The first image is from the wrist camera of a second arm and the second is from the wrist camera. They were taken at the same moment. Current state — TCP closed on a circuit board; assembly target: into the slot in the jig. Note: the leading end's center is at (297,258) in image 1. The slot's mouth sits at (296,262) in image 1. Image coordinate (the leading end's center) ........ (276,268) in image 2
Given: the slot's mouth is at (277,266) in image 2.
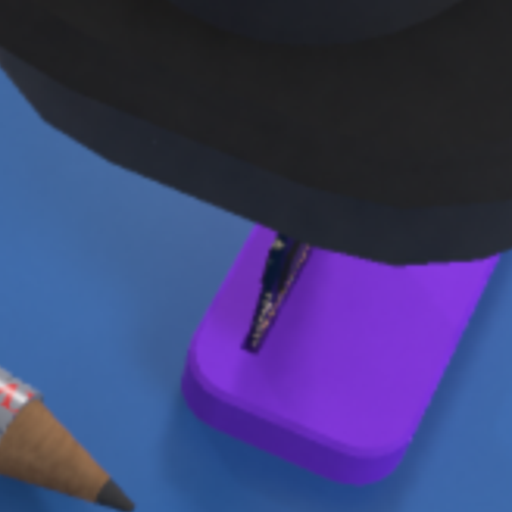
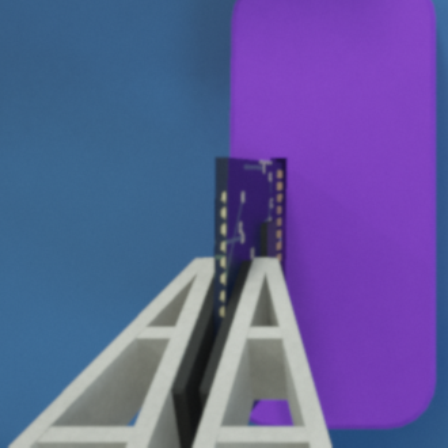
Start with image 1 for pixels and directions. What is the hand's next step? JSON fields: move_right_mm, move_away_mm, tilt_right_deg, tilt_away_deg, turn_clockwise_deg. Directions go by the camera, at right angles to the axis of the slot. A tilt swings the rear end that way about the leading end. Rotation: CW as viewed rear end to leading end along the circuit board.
{"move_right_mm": 0.0, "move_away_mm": 0.3, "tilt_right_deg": 0, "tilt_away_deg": 0, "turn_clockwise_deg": 0}
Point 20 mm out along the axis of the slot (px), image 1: (321,180)
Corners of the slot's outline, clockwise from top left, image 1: (333,174), (350,181), (256,355), (239,348)
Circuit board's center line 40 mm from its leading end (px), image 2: (221,299)
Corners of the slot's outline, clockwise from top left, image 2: (270,157), (287,157), (284,376), (268,376)
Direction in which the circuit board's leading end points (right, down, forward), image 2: [0.00, 0.06, 1.00]
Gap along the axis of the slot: 1.5 mm
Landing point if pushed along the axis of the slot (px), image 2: (277,267)
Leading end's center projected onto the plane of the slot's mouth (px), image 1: (295,264)
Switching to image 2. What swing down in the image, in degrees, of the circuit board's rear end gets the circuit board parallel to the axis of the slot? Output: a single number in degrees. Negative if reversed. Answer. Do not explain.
0
